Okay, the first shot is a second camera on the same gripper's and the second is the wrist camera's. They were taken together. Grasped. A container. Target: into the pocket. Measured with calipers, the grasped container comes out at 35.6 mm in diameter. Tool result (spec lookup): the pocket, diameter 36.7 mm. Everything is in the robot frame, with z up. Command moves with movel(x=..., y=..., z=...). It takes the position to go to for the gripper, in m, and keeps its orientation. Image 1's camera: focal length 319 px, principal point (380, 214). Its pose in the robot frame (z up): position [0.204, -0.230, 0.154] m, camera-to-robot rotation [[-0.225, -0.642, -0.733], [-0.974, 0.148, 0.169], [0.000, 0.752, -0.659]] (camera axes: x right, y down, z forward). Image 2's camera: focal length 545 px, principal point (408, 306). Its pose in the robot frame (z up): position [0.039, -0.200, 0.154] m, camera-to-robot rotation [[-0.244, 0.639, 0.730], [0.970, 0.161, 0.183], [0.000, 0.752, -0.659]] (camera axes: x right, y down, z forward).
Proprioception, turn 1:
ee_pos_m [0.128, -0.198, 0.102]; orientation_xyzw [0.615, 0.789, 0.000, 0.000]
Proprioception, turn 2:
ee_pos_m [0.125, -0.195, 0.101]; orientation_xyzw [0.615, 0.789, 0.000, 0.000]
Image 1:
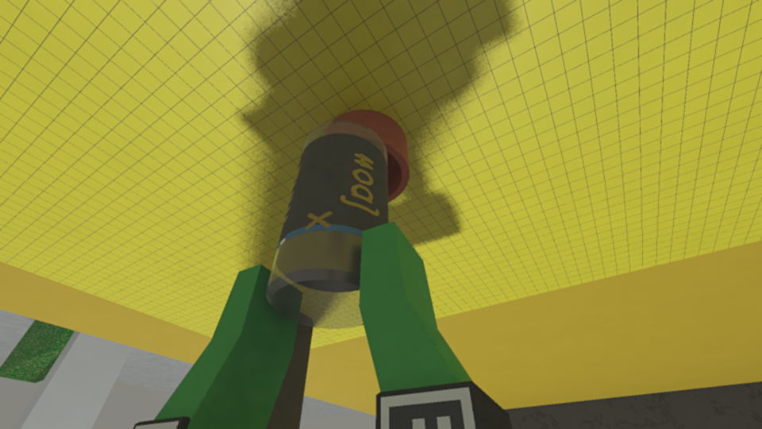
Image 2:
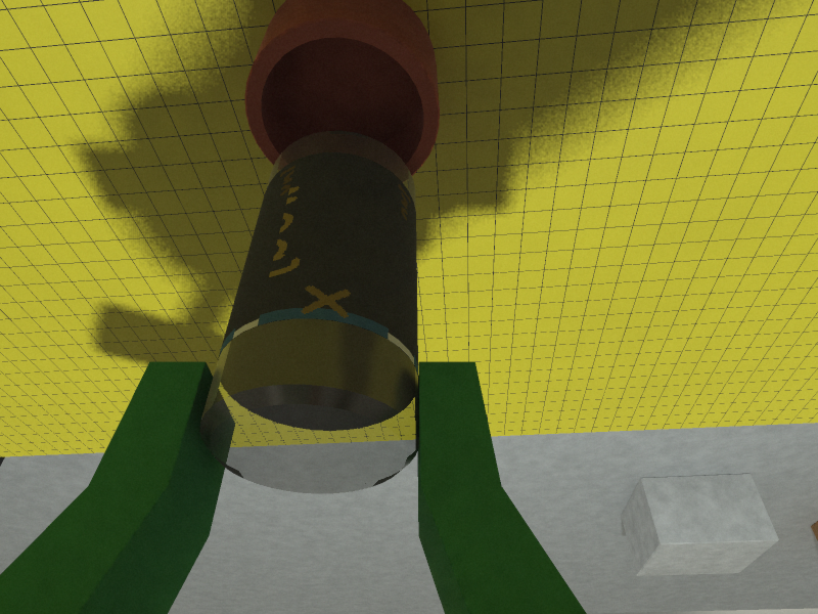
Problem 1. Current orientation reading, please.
[0.615, 0.789, 0.000, 0.000]

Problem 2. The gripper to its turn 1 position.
movel(x=0.128, y=-0.198, z=0.102)

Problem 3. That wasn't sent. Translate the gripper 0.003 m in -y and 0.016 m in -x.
movel(x=0.109, y=-0.198, z=0.101)
